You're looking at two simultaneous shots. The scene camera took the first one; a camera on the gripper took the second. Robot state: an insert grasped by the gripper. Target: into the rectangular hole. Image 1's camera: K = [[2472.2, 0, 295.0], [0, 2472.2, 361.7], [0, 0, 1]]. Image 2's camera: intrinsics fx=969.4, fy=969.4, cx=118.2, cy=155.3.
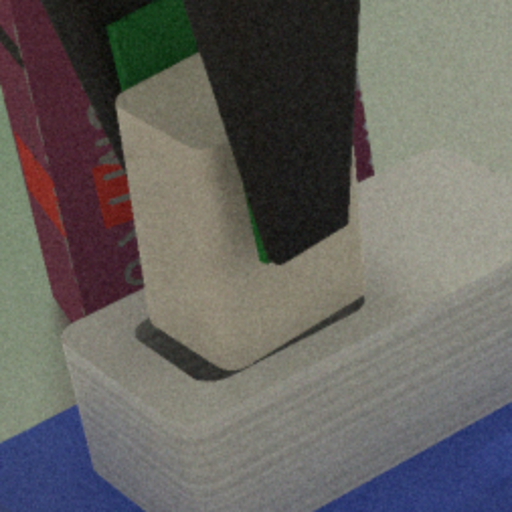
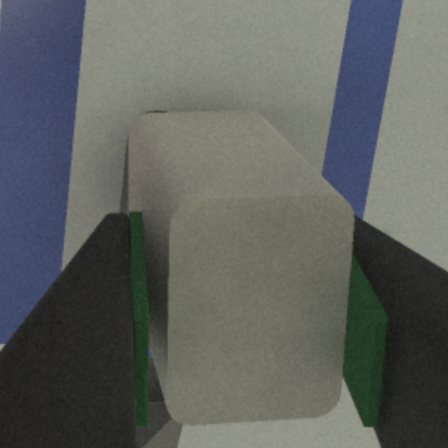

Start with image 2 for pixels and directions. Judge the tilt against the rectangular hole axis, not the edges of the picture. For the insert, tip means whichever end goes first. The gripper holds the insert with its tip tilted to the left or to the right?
The tip is tilted to the left.

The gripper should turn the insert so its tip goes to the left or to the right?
So the tip goes to the right.

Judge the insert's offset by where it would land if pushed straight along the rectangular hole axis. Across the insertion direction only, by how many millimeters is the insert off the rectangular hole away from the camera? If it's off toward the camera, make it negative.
-3 mm

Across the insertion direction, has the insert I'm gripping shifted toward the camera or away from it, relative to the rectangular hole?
It has shifted toward the camera.

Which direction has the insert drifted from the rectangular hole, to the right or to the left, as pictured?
It has drifted to the right.

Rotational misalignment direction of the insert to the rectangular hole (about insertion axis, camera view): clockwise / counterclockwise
counterclockwise

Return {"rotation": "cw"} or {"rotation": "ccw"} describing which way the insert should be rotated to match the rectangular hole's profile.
{"rotation": "cw"}

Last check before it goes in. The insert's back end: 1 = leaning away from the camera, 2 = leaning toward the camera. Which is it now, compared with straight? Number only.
1
